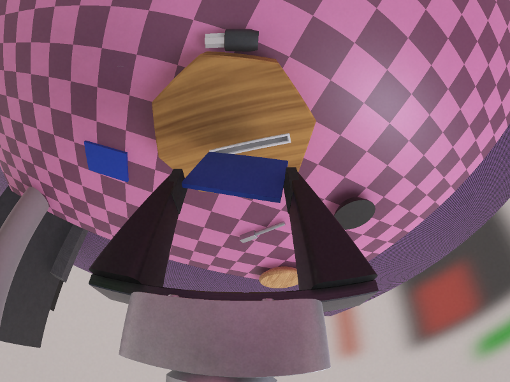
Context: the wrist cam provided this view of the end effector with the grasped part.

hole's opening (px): (249,146)
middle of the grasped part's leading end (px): (246,157)
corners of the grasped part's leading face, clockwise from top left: (209,151), (288,160), (287,164), (209,155)
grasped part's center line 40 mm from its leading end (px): (230,186)
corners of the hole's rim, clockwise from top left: (212,152), (287,136), (287,141), (213,156)
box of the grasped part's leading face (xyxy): [209, 151, 288, 164]
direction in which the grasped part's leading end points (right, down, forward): [0.23, -0.59, 0.78]
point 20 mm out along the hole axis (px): (248,160)
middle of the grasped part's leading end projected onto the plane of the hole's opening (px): (247,147)

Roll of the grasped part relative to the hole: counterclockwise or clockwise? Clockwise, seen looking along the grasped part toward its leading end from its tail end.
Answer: clockwise

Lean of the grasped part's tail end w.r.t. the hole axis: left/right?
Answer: left

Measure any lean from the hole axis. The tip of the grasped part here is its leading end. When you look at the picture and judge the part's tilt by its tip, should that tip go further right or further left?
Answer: The tip should go further left.

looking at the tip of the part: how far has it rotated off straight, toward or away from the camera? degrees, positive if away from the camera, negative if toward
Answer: +6.1°

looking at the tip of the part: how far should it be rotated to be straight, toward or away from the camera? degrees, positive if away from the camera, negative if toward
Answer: -6.1°
